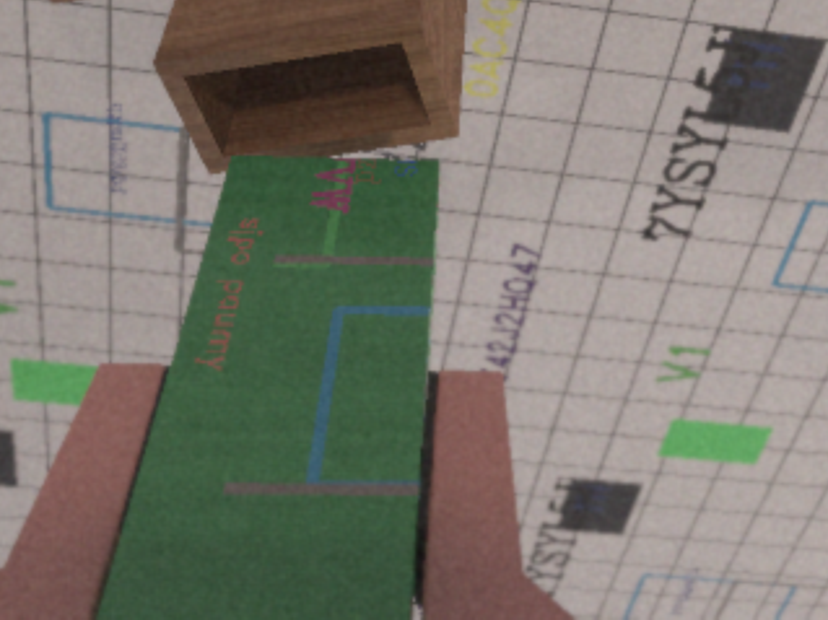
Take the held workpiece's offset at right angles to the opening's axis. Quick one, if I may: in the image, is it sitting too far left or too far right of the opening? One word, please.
right
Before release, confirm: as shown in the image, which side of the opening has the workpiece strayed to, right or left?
Right
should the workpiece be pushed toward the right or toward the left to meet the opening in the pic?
toward the left
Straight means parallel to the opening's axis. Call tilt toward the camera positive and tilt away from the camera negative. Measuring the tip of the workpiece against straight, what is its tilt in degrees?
-8.7°
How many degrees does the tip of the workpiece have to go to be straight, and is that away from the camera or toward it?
8.7°, toward the camera
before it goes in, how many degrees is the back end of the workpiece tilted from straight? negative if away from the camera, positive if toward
+8.7°
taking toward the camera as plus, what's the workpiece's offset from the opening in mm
-9.8 mm
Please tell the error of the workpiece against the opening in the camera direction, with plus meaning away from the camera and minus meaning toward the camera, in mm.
+9.8 mm
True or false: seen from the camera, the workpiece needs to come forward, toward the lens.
True
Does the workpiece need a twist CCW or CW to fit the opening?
It needs a 14.8° twist CCW.
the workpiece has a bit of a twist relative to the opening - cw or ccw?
cw
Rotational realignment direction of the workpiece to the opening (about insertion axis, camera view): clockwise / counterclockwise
counterclockwise
